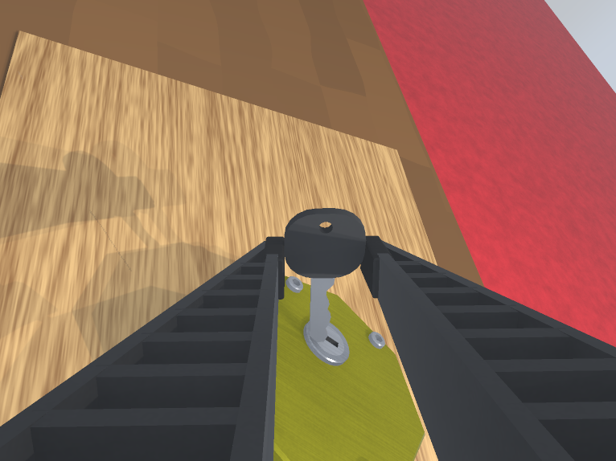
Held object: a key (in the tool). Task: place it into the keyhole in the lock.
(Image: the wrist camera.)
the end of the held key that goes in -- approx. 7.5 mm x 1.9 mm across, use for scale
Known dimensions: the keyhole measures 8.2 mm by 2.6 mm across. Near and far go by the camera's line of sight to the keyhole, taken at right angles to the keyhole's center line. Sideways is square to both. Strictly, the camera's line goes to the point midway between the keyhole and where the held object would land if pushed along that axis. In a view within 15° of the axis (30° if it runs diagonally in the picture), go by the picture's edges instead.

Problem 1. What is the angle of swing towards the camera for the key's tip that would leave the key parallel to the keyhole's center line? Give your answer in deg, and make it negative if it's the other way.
22

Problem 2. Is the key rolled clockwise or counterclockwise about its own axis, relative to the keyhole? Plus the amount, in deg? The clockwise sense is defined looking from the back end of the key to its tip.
13° counterclockwise

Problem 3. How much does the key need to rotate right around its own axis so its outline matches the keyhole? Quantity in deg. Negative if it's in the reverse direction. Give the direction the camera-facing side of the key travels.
-13

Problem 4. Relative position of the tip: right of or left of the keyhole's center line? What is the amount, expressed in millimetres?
1.9 mm left

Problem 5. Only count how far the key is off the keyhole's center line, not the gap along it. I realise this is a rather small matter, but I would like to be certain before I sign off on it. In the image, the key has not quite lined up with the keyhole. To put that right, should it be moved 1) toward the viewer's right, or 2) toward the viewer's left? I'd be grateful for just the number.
1

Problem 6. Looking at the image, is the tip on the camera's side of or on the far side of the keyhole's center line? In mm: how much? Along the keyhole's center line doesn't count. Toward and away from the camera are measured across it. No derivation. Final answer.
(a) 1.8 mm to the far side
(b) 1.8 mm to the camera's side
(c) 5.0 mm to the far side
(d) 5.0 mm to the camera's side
d

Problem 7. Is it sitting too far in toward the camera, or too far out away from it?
Too far in toward the camera

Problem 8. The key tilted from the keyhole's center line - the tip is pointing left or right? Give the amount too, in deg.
27° right

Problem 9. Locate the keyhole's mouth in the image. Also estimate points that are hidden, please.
(328, 339)

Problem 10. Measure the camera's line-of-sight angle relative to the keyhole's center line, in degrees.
56

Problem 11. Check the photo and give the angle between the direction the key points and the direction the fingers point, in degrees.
69

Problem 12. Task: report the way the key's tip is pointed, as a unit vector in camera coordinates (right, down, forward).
[0.00, 0.83, 0.56]

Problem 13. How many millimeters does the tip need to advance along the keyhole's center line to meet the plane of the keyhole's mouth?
0.8 mm

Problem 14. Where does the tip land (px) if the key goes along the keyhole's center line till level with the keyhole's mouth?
(318, 341)

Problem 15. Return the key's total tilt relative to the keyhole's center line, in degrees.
34
